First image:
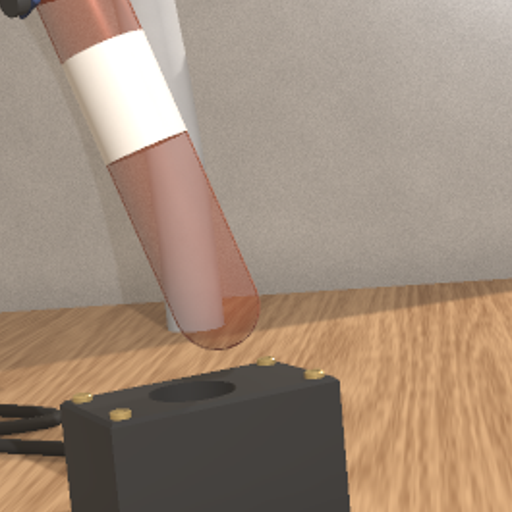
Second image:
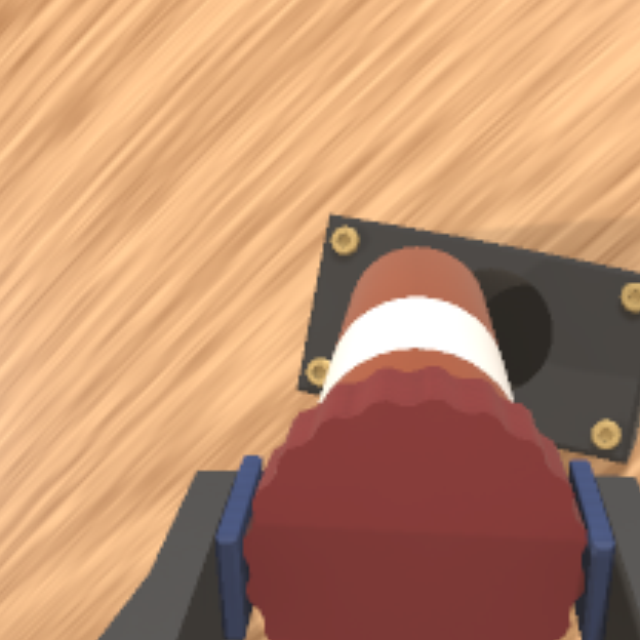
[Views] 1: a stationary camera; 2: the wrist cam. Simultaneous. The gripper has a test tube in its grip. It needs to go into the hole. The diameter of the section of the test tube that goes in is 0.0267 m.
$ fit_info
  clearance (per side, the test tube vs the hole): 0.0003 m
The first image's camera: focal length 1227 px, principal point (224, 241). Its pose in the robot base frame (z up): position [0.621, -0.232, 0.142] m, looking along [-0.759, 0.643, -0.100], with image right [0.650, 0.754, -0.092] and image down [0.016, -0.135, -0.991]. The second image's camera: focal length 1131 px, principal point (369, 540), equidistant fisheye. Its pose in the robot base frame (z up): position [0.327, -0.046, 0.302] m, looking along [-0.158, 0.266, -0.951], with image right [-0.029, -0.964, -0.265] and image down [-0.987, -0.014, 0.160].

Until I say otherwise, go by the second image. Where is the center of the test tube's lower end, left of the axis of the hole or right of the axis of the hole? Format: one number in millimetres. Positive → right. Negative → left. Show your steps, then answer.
Tip at (417, 301), hole at (489, 331)
Gap along the axis ≈ 12.1 mm
Pushed straight in, it lands at (430, 303)
Its miss has a component of 59.4 px left
Scale that way ≈ 4.54 px/mm
Offset = 59.4 / 4.54 = 13.1 mm
=> -13.1
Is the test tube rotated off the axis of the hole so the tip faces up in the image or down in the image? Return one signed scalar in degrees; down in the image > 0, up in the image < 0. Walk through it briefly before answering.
Tip at (417, 301)
50 mm back along its center line: (417, 358)
If it were straight, that would be at (349, 288)
The difference has a component of 70.5 px down in the image
At about 6.04 px/mm, that's 70.5 / 6.04 = 11.7 mm
Its rear end leans asin(11.7 / 50) = 14° that way, so its tip points up in the image
=> -14
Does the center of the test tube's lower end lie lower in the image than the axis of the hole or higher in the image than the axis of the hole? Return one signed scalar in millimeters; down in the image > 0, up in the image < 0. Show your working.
Tip at (417, 301), hole at (489, 331)
Gap along the axis ≈ 12.1 mm
Pushed straight in, it lands at (430, 303)
Its miss has a component of 27.4 px up in the image
Scale that way ≈ 4.59 px/mm
Offset = 27.4 / 4.59 = 6.0 mm
=> -6.0
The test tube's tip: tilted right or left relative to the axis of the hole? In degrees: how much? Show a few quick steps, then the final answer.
Tip at (417, 301)
50 mm back along its center line: (417, 358)
If it were straight, that would be at (349, 288)
The difference has a component of 63.6 px right
At about 5.88 px/mm, that's 63.6 / 5.88 = 10.8 mm
Its rear end leans asin(10.8 / 50) = 12° that way, so its tip points left
=> left, 12 degrees
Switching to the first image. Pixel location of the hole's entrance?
(191, 391)
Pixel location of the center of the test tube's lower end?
(233, 345)
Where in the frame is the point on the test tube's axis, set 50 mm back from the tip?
(167, 196)
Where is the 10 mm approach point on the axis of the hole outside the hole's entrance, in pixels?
(188, 358)
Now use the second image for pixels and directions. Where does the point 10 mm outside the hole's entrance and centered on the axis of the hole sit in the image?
(481, 330)
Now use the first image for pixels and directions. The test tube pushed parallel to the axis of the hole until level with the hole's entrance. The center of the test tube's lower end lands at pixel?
(237, 384)
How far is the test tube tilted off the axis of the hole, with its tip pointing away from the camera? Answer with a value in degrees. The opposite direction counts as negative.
-3
